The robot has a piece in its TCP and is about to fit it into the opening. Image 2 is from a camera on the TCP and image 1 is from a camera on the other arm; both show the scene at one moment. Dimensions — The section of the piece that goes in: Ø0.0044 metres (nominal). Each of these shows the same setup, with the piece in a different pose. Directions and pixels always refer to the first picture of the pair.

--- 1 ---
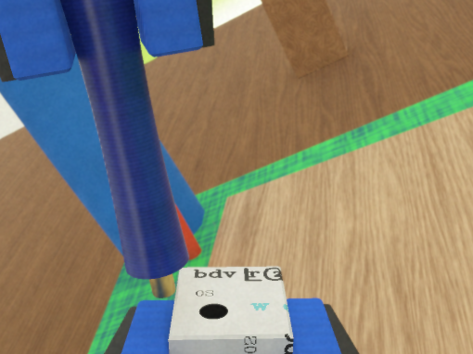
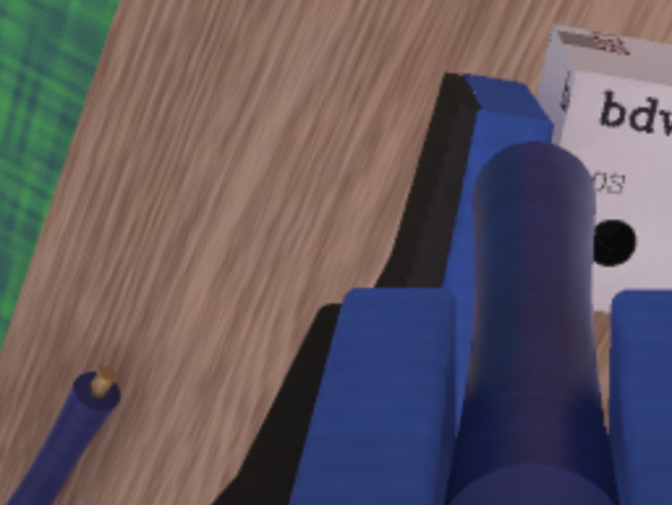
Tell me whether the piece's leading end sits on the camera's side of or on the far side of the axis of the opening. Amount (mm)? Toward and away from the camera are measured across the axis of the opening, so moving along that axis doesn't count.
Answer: Far side, 7 mm
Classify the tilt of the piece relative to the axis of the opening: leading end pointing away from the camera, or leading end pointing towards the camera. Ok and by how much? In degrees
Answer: Away, 1°
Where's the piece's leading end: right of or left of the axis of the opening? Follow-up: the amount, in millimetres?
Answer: Left, 9 mm

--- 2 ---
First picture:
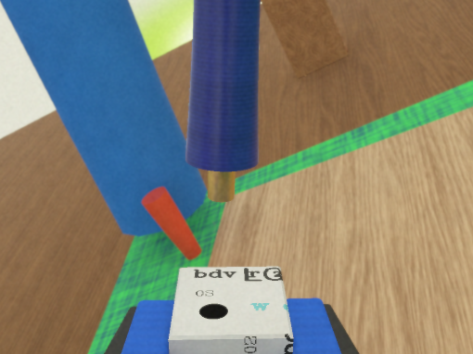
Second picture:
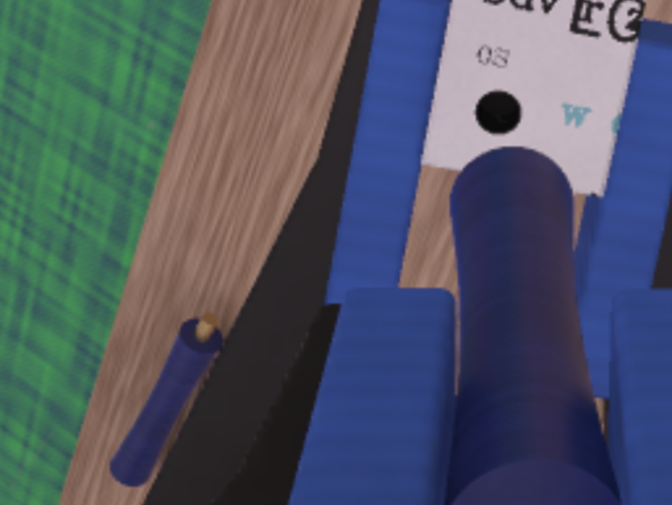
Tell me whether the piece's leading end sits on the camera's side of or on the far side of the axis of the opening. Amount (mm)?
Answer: 0 mm
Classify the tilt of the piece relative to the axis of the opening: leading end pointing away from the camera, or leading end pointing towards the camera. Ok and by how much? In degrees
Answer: 0°
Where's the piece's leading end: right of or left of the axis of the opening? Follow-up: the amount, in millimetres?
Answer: Right, 2 mm

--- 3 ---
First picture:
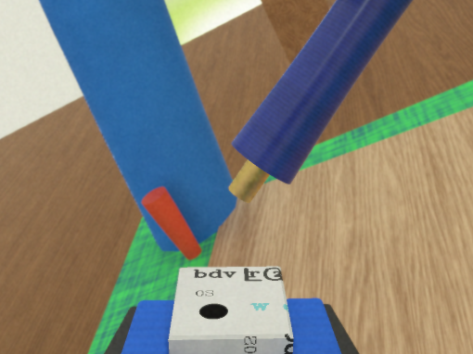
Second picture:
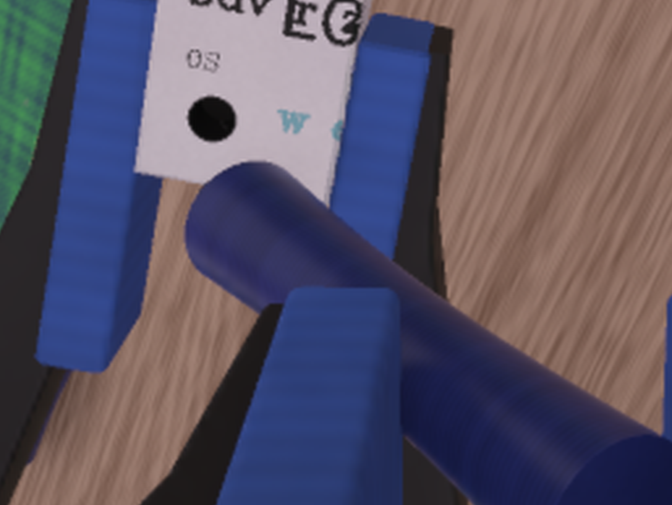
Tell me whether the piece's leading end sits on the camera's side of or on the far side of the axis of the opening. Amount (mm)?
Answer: Far side, 1 mm
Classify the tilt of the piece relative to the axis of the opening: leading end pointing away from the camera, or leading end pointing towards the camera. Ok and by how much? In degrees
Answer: Towards, 6°
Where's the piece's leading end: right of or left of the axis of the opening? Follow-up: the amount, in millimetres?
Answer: Right, 5 mm

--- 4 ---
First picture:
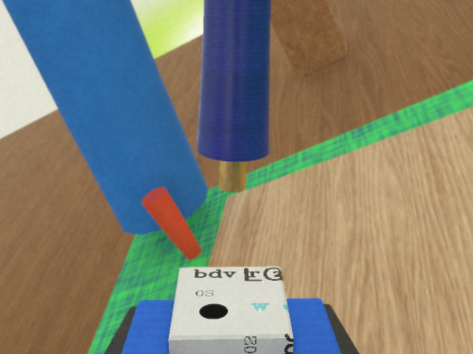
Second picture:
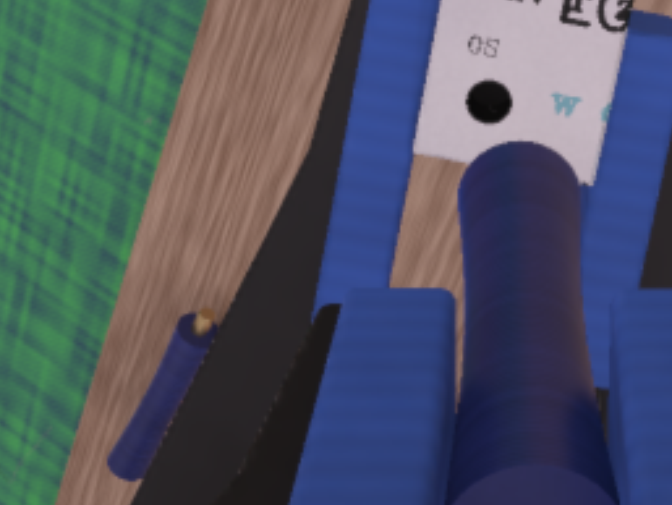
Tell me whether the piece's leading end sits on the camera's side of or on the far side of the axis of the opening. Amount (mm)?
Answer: Far side, 1 mm
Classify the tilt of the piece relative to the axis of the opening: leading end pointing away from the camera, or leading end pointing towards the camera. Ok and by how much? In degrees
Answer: Away, 1°
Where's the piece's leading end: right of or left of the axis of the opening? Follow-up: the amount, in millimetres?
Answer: Right, 3 mm

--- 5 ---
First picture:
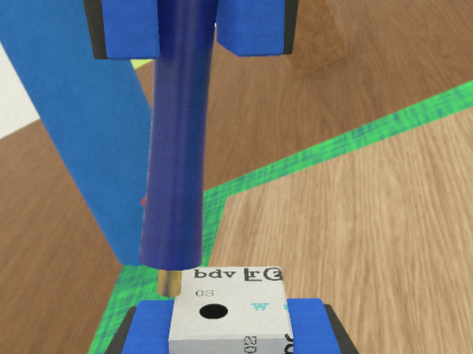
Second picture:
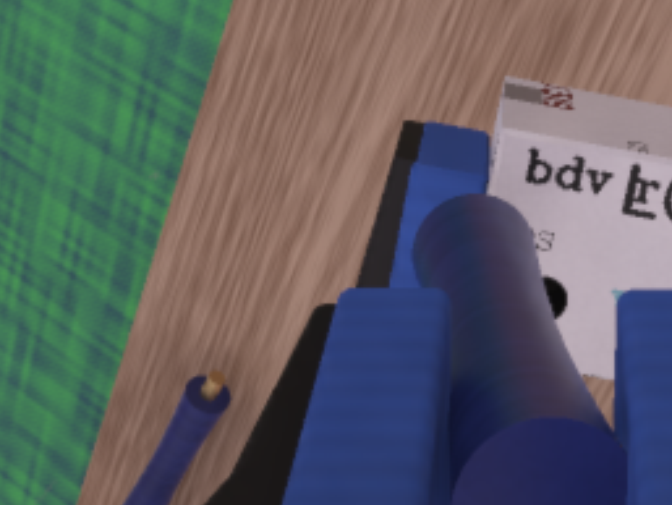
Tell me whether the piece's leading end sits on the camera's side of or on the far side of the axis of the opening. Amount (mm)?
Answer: Far side, 6 mm
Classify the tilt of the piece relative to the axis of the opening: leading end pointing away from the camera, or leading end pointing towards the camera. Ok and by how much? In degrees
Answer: Towards, 9°
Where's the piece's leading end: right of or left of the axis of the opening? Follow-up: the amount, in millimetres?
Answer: Left, 8 mm
